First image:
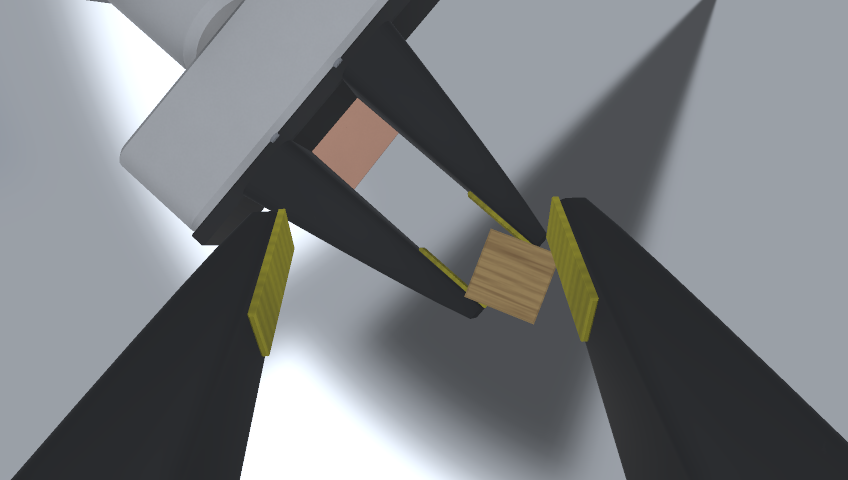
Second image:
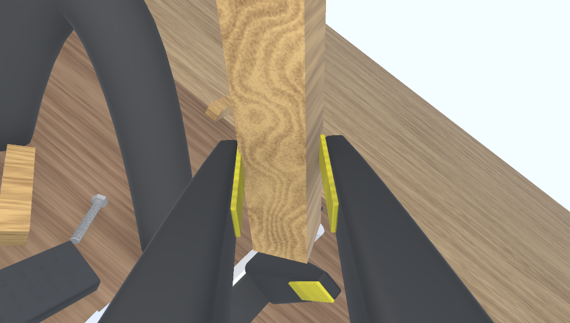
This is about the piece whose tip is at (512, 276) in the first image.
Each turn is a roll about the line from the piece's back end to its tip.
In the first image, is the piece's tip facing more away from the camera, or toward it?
Toward
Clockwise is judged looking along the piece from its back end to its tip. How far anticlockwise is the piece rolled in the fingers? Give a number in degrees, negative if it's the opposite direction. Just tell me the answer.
-20
